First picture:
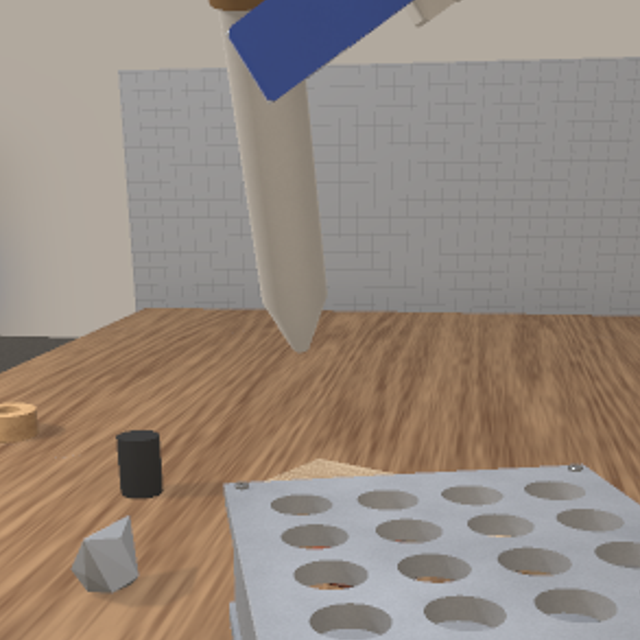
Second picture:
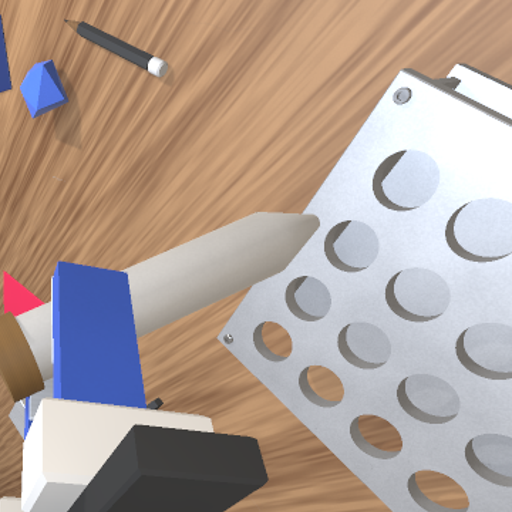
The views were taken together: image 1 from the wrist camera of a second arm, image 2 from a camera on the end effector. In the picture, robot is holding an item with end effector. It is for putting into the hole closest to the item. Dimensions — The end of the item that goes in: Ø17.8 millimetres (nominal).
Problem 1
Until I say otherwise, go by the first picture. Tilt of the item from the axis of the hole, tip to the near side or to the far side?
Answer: far side
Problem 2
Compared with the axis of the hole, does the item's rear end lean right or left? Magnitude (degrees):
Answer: 6 degrees left
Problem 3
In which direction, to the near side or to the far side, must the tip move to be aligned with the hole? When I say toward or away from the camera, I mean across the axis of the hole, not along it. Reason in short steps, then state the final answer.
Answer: The first picture: tip at (301, 348), hole at (301, 504)
The second picture: tip at (313, 222), hole at (404, 181)
Let g be the gap along the axis, d the offset away from the first picture's camera, and s the offset to the right in the first picture
s ≈ 0.3 mm
In the first picture it looks 44.0 mm out along the axis: 0.94 g + 0.33 d = 44.0
In the second picture it looks 21.8 mm out along the axis: 0.38 g - 0.81 d - 0.44 s = 21.8
Solving: g = 48.4 mm, d = -4.4 mm
Final answer: far side
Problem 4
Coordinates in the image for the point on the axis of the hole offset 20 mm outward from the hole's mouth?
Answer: (300, 441)
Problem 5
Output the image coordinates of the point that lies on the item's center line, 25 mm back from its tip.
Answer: (290, 265)
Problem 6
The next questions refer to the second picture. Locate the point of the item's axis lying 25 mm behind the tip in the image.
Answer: (238, 255)
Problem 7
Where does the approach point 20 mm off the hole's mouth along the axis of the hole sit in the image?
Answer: (374, 191)
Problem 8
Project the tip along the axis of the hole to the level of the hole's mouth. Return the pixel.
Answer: (393, 192)
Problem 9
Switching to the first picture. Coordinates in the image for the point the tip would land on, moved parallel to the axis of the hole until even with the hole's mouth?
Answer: (302, 509)
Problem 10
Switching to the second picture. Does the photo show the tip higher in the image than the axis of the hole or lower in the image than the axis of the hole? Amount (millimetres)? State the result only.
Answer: 2.4 mm lower
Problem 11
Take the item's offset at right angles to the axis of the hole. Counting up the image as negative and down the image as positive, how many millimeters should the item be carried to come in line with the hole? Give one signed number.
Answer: -2.4 mm
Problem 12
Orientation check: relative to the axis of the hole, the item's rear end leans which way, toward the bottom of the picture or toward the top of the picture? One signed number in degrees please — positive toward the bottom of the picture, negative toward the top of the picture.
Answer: 4
